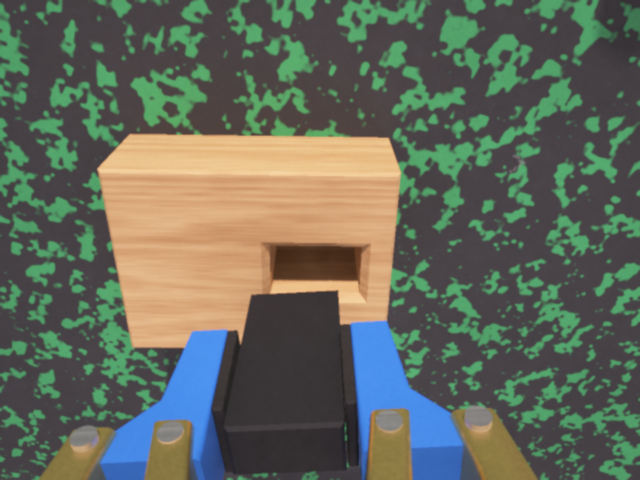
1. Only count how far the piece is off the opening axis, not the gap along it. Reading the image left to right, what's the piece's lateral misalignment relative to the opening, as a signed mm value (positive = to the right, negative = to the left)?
-4.6 mm

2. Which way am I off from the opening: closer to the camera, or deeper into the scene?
Deeper into the scene.

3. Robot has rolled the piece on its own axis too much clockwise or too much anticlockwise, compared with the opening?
anticlockwise

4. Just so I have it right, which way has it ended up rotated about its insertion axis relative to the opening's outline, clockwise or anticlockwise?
Anticlockwise
